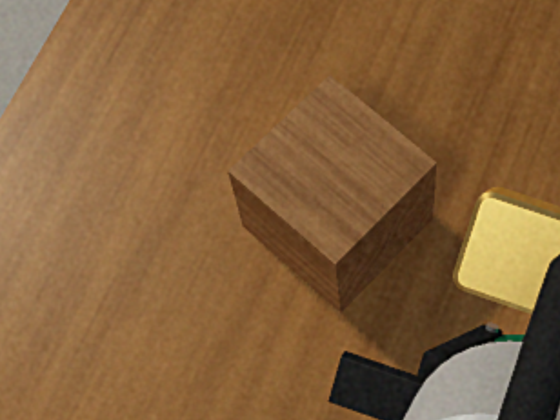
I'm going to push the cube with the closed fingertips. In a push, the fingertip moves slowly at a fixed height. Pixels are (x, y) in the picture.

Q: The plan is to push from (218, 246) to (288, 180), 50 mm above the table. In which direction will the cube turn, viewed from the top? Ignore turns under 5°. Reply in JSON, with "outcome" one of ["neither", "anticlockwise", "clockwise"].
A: {"outcome": "clockwise"}
